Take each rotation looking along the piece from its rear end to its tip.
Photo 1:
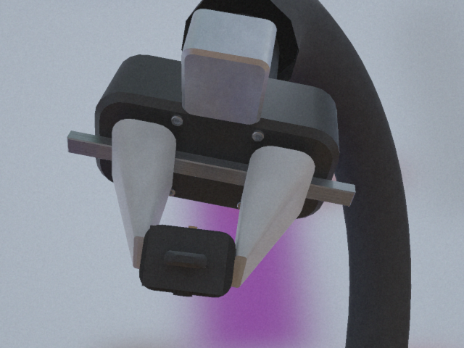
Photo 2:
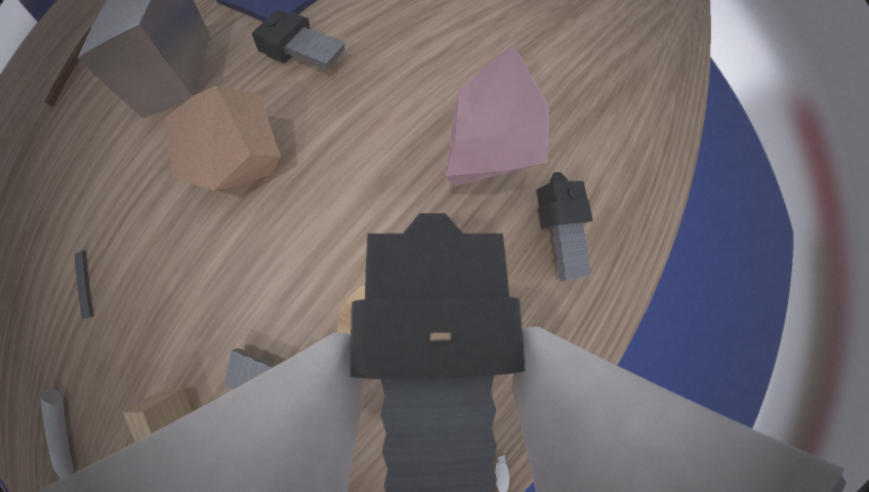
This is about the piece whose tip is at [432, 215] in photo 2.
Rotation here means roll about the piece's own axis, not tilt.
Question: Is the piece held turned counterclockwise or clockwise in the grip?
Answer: Clockwise
